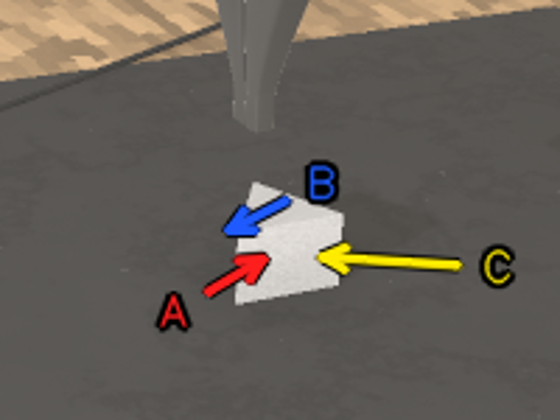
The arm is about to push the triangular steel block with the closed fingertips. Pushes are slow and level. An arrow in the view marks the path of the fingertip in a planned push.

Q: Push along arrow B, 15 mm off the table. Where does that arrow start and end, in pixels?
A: From (285, 201) to (229, 230)

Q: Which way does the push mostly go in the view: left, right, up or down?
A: left

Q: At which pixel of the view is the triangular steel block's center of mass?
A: (276, 244)

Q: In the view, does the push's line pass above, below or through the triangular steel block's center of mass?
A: Above it

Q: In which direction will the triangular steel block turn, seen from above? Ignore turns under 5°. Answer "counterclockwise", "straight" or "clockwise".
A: counterclockwise
